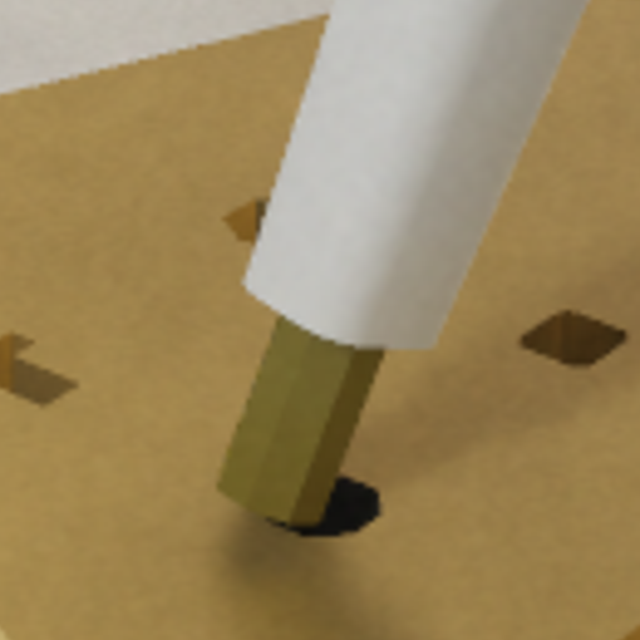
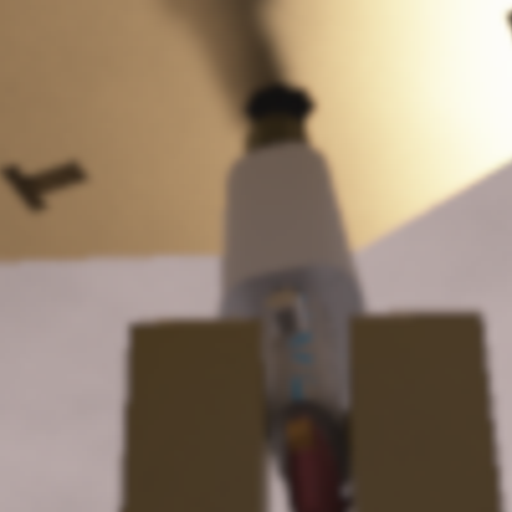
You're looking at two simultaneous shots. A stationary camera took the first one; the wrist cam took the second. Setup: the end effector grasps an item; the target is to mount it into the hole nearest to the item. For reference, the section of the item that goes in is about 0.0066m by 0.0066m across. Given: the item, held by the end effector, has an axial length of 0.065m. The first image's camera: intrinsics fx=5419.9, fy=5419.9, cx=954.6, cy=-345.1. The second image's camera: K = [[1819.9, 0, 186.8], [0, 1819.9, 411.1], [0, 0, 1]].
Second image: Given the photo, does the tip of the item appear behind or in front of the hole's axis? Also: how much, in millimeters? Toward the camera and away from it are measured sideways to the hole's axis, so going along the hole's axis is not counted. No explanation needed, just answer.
3.7 mm behind
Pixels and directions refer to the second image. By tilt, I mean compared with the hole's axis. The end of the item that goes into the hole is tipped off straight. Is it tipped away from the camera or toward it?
away
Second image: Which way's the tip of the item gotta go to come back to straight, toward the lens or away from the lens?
Toward
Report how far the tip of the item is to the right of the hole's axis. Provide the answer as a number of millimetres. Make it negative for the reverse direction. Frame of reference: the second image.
-0.6
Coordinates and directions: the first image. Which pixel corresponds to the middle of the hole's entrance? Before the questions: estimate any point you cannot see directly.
[324, 505]
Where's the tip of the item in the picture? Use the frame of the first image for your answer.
[267, 500]
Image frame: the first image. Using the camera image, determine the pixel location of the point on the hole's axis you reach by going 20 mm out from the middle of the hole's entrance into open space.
[325, 216]
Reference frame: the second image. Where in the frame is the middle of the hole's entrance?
[279, 107]
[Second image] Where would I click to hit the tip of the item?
[277, 144]
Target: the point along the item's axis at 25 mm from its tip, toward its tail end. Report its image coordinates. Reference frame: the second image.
[290, 265]
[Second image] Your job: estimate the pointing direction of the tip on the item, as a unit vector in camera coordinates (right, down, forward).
[0.00, -0.54, 0.84]
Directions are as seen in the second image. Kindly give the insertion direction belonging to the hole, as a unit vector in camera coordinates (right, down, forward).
[-0.04, -0.84, 0.55]
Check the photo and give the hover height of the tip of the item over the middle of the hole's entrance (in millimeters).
1.4
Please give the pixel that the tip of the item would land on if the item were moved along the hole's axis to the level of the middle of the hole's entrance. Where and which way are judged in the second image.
[276, 133]
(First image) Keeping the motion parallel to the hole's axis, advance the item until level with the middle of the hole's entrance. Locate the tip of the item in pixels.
[267, 520]
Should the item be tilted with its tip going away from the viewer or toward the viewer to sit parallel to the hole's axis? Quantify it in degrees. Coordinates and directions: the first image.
14° away
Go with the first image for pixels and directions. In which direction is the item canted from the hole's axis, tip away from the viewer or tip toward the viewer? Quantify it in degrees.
14° toward
